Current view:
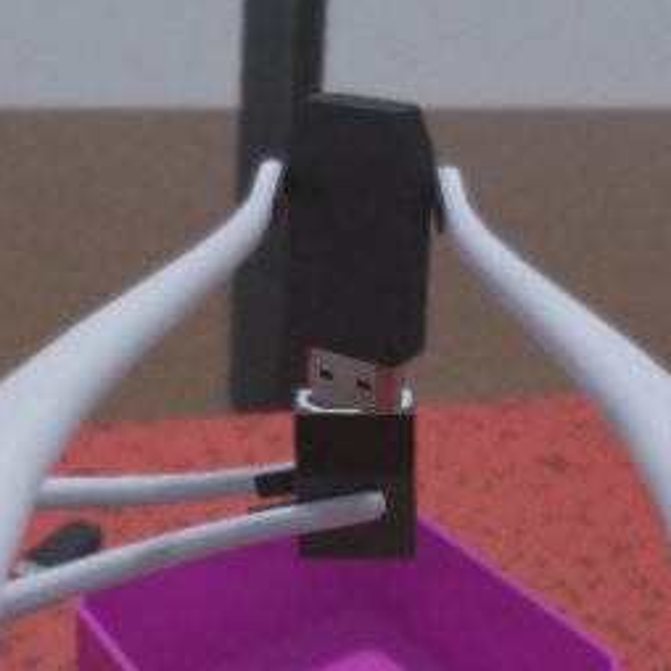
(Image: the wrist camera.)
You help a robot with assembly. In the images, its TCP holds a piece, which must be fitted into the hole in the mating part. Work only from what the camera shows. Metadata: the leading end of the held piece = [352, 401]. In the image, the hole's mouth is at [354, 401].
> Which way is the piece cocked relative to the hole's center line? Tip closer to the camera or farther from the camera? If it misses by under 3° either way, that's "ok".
ok
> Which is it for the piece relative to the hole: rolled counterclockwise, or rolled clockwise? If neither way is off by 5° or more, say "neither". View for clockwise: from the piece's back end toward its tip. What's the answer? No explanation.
Clockwise
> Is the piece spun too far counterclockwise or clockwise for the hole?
Clockwise
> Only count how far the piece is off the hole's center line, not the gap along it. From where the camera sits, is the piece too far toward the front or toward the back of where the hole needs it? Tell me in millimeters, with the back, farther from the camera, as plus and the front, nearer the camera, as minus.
-6.1 mm
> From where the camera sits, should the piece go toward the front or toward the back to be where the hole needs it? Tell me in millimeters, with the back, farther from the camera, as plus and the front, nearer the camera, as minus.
+6.1 mm
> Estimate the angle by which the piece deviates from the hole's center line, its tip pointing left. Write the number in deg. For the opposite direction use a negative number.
3
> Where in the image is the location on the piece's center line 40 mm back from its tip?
[360, 134]
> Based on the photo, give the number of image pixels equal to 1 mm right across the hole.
6.6
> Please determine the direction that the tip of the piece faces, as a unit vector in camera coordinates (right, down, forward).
[-0.03, 0.98, 0.21]
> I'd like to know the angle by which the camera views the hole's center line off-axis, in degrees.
64°
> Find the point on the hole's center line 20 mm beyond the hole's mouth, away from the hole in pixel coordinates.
[352, 275]
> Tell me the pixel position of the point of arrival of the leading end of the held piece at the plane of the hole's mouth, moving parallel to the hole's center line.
[352, 420]
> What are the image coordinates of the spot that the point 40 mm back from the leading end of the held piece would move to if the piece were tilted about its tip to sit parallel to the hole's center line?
[347, 134]
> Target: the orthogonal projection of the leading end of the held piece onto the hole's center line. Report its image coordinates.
[354, 383]
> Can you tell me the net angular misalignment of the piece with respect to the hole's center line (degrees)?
3°
